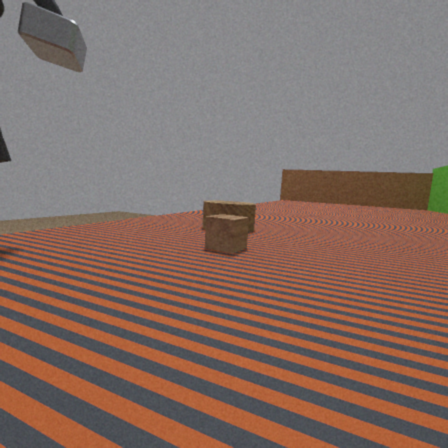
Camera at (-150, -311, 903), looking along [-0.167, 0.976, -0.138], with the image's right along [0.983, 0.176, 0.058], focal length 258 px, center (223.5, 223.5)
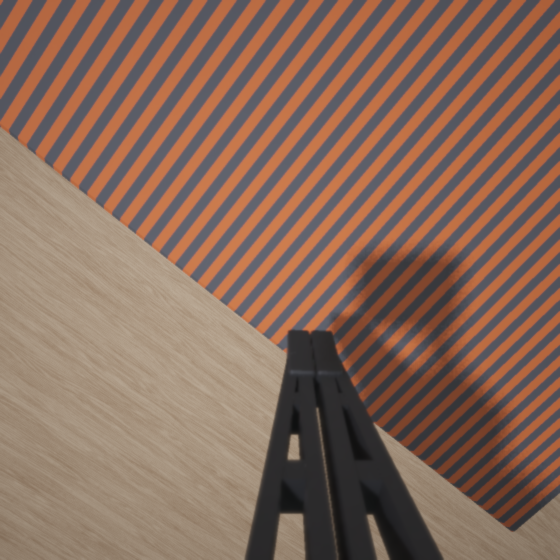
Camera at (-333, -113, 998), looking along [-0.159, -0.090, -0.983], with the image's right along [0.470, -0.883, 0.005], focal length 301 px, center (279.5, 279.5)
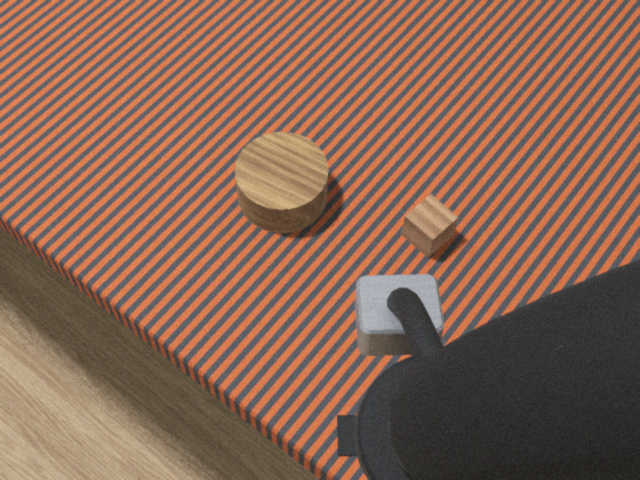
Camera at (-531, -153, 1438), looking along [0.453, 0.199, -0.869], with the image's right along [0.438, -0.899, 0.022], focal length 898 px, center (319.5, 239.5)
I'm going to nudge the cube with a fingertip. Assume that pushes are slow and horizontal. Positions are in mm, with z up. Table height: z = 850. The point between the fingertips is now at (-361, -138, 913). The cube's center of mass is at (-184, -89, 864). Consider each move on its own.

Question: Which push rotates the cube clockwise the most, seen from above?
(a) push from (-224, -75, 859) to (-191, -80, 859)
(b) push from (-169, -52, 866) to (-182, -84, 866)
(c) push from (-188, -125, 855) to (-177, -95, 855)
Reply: (a)
